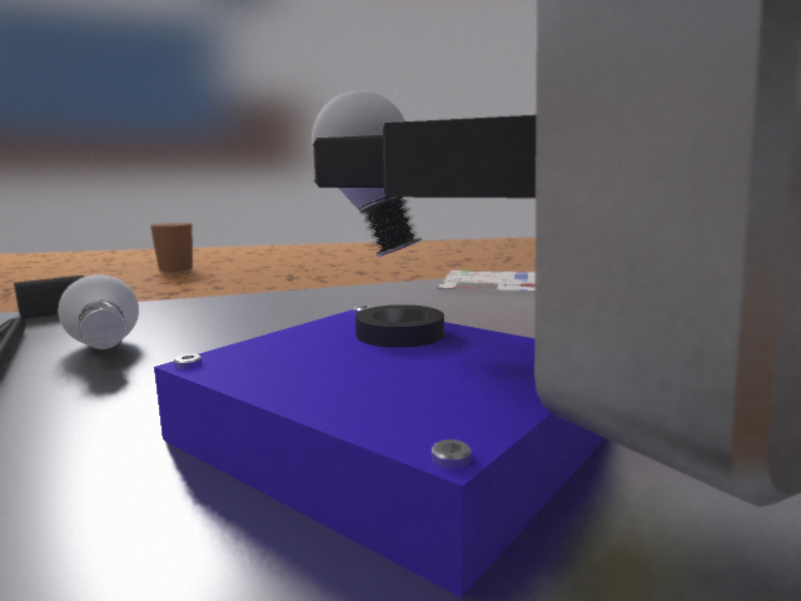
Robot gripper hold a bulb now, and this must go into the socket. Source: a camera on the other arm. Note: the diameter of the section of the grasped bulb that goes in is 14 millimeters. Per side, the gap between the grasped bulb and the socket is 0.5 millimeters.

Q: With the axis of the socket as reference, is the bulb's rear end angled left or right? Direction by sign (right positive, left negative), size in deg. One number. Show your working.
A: Leading end at (399, 249)
30 mm back along its center line: (361, 143)
If it were straight, that would be at (398, 134)
The difference has a component of 37.4 px left
At about 3.79 px/mm, that's 37.4 / 3.79 = 9.9 mm
Its rear end leans asin(9.9 / 30) = 19° that way, so its leading end points right
So: -19

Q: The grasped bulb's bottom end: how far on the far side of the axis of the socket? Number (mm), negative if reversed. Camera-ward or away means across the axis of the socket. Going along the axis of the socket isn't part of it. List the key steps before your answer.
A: Leading end at (399, 249), socket at (399, 314)
Gap along the axis ≈ 17.1 mm
Pushed straight in, it lands at (400, 310)
Its miss has a component of 4.6 px away from the camera
Scale that way ≈ 0.89 px/mm
Offset = 4.6 / 0.89 = 5.2 mm
So: 5.2

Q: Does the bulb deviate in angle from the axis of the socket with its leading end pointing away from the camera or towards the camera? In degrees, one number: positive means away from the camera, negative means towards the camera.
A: -7
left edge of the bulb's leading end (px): (376, 257)
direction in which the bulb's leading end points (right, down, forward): [0.34, 0.94, 0.10]
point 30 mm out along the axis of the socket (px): (398, 202)
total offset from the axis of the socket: 5.2 mm
